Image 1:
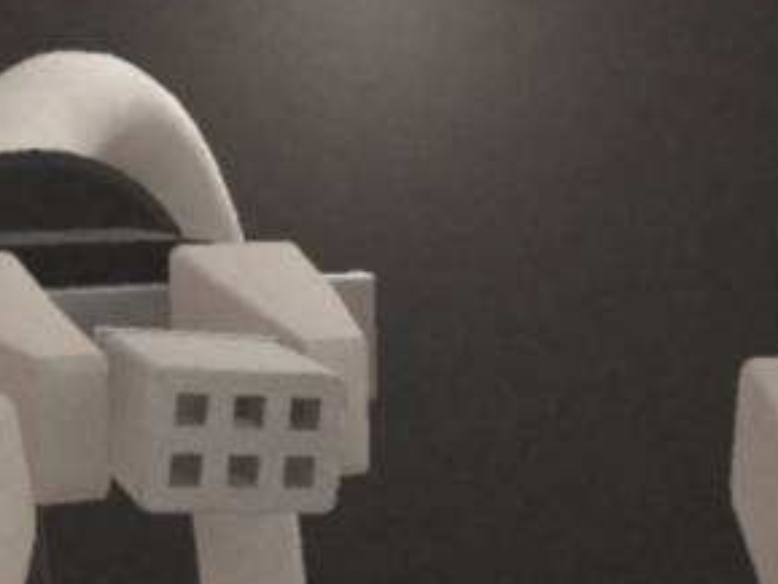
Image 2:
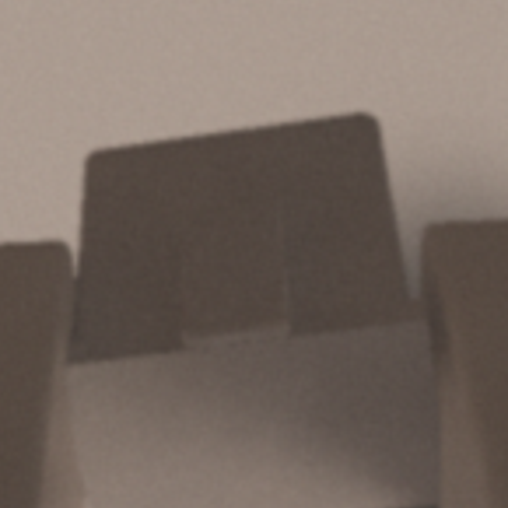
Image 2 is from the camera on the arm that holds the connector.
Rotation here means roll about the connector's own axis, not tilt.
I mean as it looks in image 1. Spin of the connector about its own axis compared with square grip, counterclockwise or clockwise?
clockwise

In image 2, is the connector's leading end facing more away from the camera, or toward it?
away
